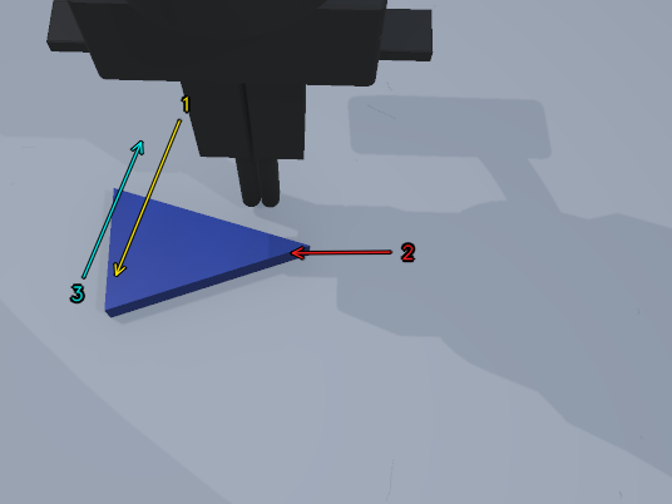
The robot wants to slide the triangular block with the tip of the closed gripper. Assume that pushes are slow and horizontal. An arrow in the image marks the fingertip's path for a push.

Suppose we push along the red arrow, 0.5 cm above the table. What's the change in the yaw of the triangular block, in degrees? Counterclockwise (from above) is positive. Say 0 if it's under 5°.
0
